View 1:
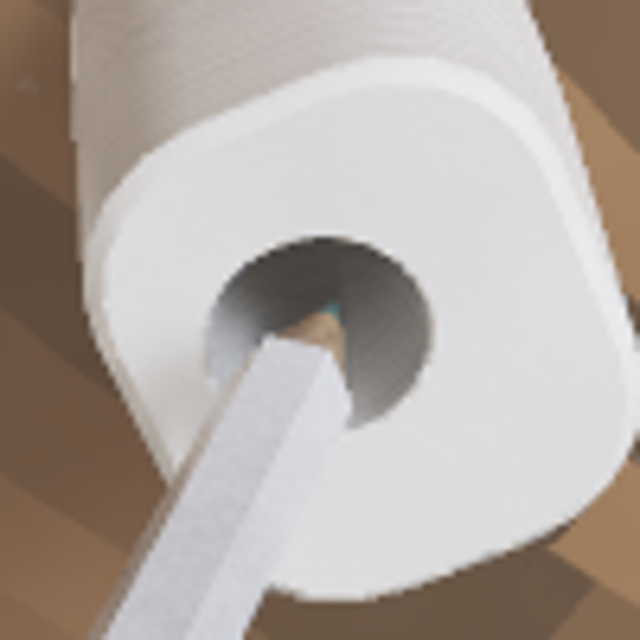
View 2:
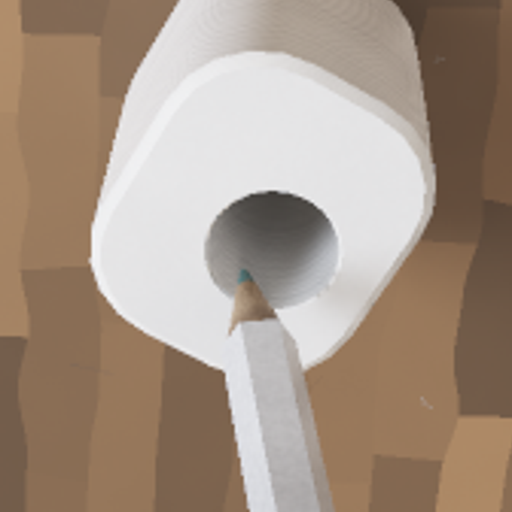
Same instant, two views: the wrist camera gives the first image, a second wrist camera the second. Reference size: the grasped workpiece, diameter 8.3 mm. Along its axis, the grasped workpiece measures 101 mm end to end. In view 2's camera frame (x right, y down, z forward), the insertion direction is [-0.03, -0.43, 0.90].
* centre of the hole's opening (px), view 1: x=317, y=342
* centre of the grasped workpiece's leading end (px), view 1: x=333, y=308
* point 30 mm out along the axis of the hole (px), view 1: x=354, y=575
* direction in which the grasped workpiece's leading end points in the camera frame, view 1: [0.32, -0.56, 0.76]
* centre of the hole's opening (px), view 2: x=273, y=252
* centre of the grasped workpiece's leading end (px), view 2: x=243, y=271
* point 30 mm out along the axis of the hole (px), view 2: x=266, y=388
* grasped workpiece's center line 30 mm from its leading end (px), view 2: x=283, y=467
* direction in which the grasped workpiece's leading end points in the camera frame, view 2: [-0.19, -0.64, 0.75]
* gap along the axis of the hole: 2.0 mm
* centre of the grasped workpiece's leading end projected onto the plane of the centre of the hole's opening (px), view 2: x=244, y=263
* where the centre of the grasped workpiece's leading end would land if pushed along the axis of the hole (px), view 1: x=330, y=294

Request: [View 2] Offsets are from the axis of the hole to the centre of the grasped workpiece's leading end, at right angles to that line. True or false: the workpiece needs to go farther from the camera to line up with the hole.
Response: False

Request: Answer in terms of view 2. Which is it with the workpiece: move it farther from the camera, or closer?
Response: Move it closer to the camera, 1.6 mm.

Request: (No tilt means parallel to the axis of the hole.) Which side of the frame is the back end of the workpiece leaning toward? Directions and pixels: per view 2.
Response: Right

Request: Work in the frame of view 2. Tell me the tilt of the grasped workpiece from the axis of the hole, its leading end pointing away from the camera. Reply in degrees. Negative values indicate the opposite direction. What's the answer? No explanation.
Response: -14.1
